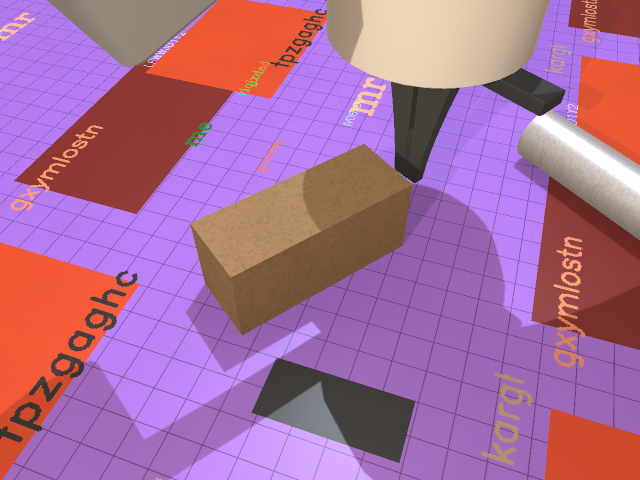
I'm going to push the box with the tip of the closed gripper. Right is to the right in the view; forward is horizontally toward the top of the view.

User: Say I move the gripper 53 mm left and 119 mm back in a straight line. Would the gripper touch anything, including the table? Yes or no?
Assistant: Yes
